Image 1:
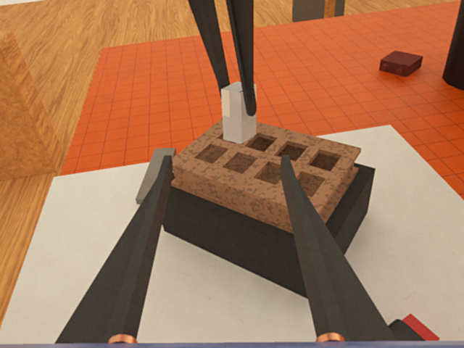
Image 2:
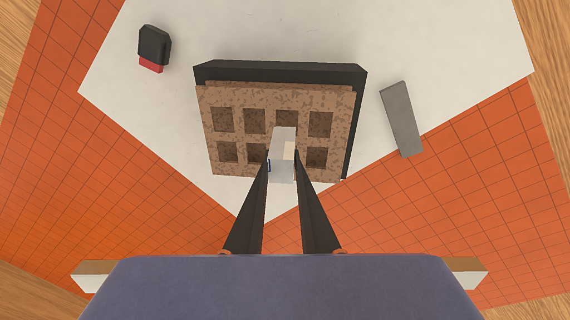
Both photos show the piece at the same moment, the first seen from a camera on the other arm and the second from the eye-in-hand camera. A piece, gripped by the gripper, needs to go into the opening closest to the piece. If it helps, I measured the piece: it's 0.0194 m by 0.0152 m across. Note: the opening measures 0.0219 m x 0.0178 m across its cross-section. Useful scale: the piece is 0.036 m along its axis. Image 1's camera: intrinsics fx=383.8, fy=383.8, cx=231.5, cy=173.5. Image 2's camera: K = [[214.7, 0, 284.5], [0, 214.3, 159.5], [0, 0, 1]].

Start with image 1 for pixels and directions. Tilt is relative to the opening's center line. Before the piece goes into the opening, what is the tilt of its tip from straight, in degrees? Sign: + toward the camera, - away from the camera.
+8°
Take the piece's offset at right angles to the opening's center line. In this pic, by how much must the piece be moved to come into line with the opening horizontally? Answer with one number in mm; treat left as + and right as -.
+1 mm
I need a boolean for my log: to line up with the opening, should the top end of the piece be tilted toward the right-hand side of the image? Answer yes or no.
no
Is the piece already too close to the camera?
No
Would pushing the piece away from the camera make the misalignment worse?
Yes
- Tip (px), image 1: (240, 136)
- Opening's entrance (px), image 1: (240, 162)
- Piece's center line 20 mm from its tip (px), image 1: (239, 109)
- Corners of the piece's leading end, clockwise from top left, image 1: (223, 139), (238, 129), (256, 133), (241, 144)
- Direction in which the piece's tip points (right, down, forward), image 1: [0.03, 0.86, 0.50]
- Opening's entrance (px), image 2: (286, 123)
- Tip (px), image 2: (284, 138)
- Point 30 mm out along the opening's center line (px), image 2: (282, 140)
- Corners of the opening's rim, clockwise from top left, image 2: (275, 109), (298, 110), (297, 136), (275, 135)
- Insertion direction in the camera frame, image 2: [0.10, -0.52, 0.85]
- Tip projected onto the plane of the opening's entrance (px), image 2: (287, 127)
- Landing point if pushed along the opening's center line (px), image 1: (241, 160)
